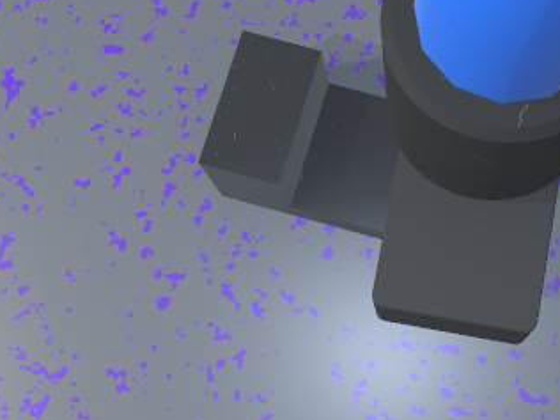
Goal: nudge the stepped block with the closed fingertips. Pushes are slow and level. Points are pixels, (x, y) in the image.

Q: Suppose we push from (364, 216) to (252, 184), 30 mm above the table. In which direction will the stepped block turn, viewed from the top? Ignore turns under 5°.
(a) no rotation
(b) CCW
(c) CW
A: c
